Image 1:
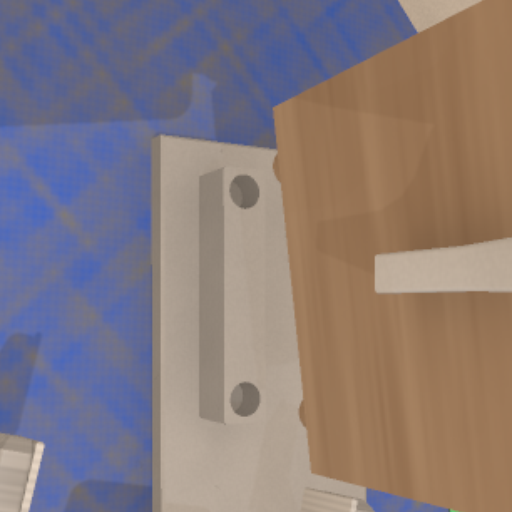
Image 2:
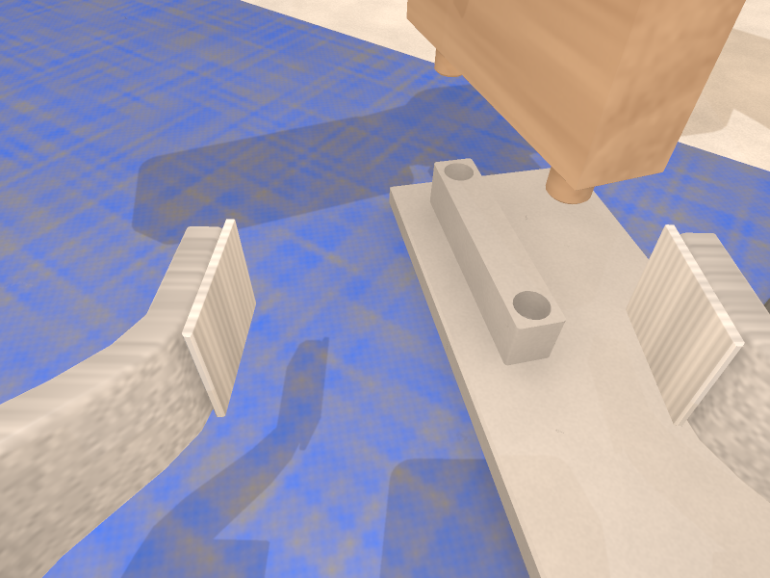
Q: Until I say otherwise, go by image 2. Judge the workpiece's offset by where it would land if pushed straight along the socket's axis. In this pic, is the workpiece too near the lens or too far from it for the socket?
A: Too near

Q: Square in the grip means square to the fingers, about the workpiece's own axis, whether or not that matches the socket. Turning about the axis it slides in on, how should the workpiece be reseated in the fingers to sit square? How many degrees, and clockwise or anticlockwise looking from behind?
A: 4.5 degrees clockwise

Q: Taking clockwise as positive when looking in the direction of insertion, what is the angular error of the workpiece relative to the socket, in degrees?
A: -6.0°

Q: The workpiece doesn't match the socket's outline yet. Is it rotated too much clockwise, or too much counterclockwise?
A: It's rotated too much counterclockwise.

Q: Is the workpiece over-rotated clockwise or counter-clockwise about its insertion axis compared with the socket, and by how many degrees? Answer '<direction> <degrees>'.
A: counter-clockwise 6.0

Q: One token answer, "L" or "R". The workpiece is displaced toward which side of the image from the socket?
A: L

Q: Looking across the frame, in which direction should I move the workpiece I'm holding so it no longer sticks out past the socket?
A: To the right.

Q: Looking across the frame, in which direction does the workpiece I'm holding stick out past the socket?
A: To the left.
